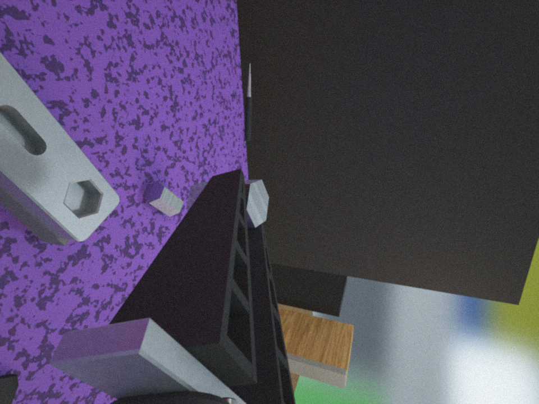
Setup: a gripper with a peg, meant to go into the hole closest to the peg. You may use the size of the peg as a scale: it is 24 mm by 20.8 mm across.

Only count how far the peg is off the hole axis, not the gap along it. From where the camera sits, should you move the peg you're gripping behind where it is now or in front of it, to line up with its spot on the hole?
In front

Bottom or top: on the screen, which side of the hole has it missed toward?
bottom

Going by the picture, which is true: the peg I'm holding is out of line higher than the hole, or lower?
lower

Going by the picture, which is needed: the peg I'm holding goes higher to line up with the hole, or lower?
higher
